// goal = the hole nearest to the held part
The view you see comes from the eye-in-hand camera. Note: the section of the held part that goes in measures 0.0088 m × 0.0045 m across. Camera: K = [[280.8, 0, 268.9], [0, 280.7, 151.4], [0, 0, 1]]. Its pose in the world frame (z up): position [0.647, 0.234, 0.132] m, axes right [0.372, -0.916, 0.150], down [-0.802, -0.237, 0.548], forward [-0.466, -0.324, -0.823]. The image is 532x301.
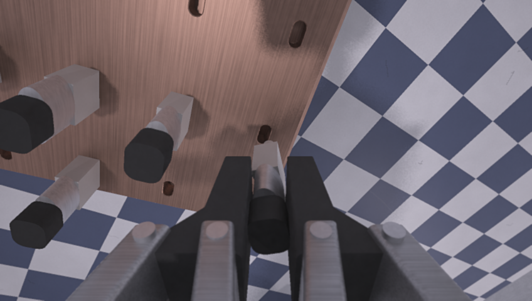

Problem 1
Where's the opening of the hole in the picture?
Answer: (264, 134)
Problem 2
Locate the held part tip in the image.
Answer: (270, 149)
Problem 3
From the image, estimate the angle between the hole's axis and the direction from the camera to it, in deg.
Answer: 28
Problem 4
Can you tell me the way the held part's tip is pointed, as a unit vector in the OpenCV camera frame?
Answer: [0.01, -0.51, 0.86]
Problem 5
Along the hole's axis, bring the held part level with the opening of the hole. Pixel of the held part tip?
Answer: (270, 141)
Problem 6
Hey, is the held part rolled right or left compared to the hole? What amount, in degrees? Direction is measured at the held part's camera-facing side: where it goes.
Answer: 29° left
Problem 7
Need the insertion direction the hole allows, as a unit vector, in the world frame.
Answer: [0.01, -0.16, -0.99]
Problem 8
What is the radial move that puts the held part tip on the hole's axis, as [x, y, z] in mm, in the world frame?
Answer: [2.2, 3.7, -0.5]
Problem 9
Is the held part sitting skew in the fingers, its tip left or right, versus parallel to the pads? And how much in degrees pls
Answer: 1° right
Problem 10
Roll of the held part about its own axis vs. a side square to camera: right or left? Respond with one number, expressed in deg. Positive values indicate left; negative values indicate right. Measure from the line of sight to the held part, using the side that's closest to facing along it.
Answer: 13
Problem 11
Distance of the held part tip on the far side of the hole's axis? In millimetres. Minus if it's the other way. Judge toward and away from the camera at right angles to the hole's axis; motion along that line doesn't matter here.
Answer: 3.4
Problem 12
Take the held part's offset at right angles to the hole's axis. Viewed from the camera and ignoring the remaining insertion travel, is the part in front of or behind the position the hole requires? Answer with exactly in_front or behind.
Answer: behind
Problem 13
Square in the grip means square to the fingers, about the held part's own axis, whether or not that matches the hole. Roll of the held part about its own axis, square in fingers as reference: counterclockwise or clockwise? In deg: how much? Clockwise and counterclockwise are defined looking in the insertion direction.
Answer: 12° counterclockwise
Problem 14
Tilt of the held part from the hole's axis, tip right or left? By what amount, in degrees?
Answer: 1° right
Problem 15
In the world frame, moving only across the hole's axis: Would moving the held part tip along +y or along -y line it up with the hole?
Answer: +y
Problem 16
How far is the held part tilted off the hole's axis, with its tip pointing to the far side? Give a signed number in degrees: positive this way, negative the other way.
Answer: 0
